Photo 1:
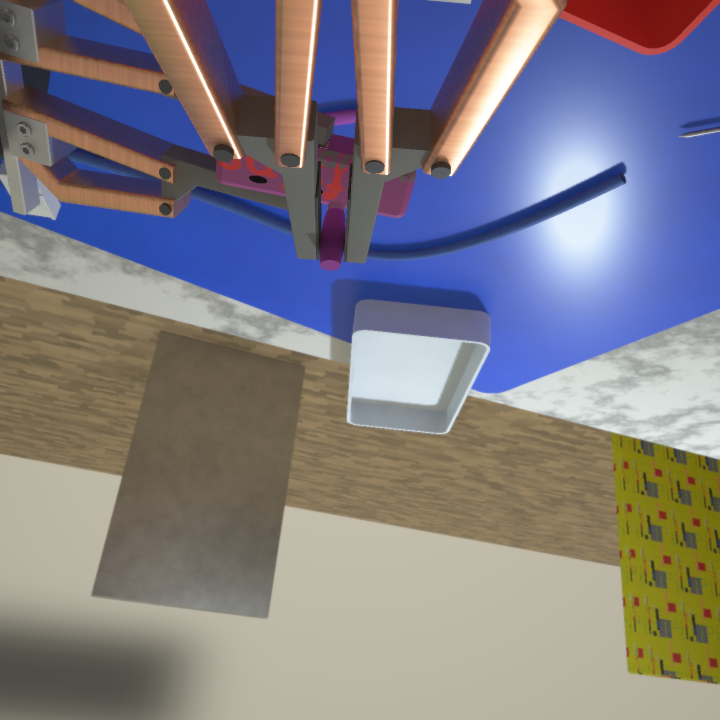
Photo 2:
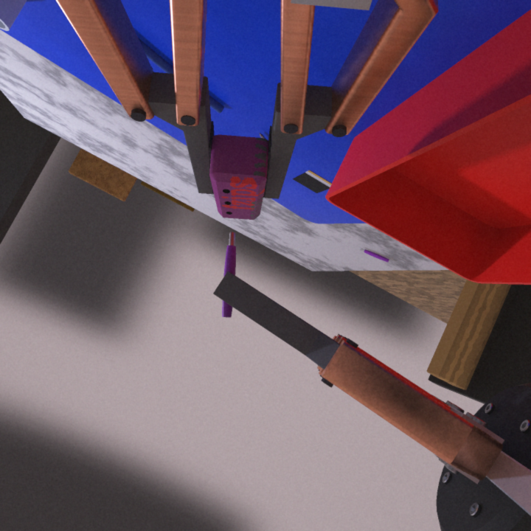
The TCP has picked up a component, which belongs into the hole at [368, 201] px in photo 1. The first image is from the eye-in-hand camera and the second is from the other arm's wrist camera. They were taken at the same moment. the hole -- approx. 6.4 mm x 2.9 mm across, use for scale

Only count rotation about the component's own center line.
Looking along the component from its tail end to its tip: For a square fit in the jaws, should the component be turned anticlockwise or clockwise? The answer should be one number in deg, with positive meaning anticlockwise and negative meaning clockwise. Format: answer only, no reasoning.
-4
